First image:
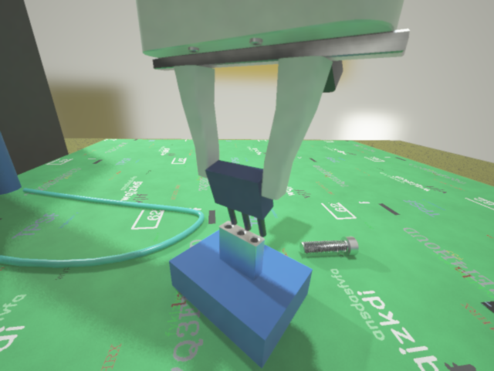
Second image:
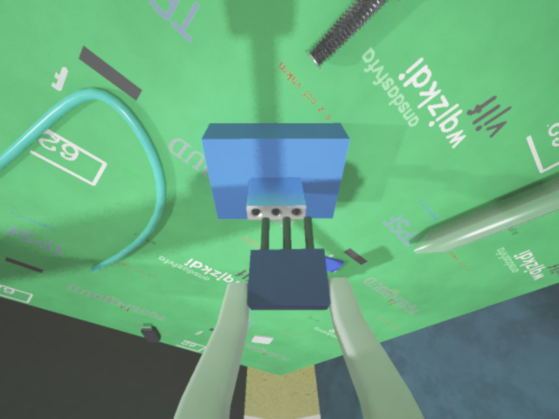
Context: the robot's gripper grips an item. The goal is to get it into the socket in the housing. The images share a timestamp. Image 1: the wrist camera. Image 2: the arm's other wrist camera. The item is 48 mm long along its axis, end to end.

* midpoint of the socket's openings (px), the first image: (240, 232)
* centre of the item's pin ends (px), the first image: (248, 228)
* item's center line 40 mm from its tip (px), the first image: (238, 181)
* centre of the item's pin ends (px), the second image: (286, 218)
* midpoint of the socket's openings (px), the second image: (276, 212)
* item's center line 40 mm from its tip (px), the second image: (288, 290)
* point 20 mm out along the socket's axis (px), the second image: (276, 237)
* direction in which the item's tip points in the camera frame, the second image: [0.01, -0.83, 0.56]
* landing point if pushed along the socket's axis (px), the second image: (286, 212)
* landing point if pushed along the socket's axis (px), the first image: (247, 235)
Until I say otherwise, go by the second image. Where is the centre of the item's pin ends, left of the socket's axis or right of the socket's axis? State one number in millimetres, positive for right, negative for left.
6
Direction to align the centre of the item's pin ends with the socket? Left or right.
left
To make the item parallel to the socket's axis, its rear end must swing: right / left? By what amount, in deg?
right, 2 degrees
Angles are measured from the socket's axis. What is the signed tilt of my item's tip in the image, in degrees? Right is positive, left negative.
2°
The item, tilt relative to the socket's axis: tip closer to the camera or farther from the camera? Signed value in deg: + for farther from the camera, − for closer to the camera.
-16
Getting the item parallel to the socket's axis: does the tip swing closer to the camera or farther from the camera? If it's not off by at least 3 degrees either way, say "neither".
farther
